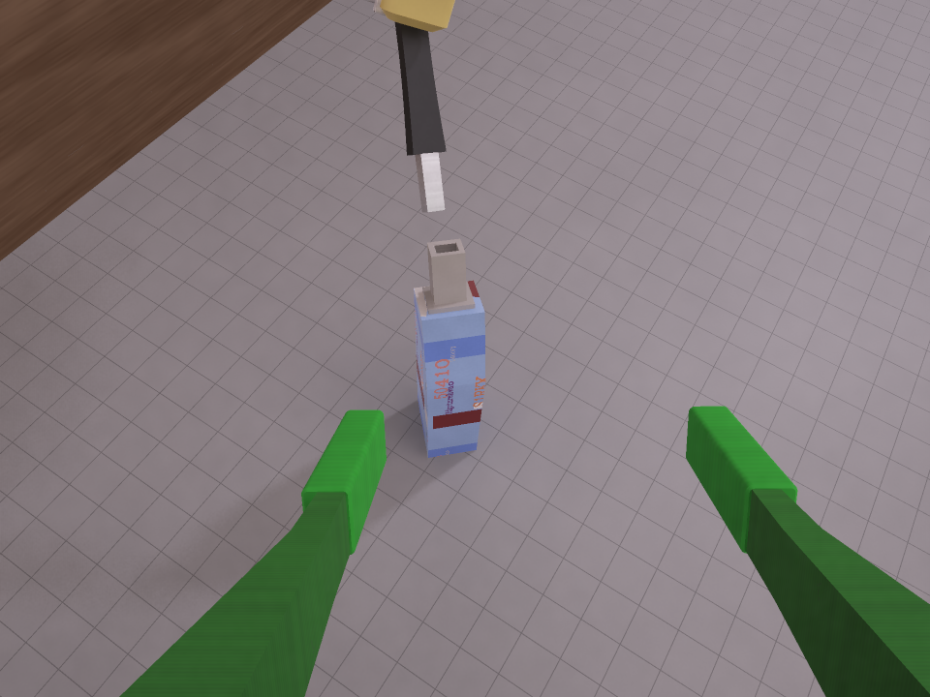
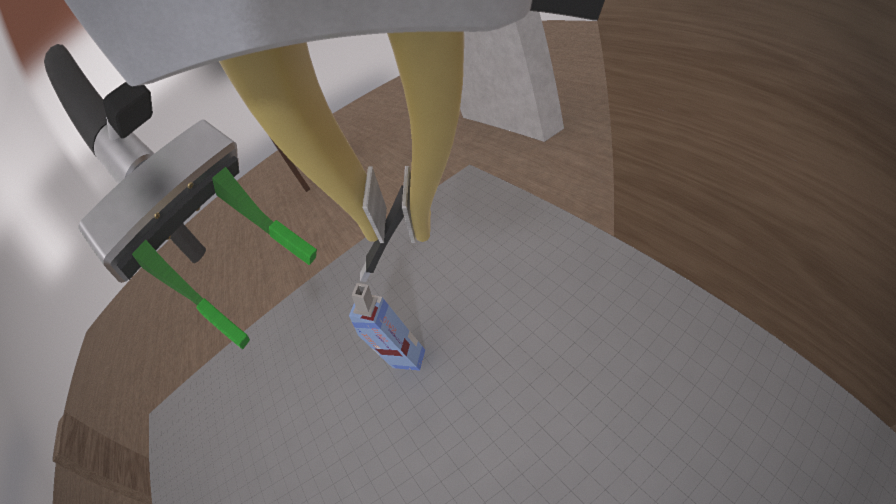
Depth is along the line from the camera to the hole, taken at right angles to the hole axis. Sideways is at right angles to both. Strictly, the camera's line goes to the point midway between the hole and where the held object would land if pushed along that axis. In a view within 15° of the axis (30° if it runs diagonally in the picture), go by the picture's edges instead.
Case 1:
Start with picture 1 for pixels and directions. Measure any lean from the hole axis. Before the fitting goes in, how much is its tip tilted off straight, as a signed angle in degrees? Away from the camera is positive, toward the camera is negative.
-26°

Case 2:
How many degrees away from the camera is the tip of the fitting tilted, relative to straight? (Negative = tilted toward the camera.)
-26°

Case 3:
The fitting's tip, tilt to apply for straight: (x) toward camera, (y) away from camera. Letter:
y

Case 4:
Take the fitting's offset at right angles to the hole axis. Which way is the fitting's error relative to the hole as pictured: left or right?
Left

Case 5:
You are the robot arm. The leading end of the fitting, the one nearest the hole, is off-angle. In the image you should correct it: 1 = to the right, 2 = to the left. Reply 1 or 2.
2

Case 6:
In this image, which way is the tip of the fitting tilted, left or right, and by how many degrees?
Right, 4 degrees

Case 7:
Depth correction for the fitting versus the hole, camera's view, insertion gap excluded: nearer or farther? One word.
nearer
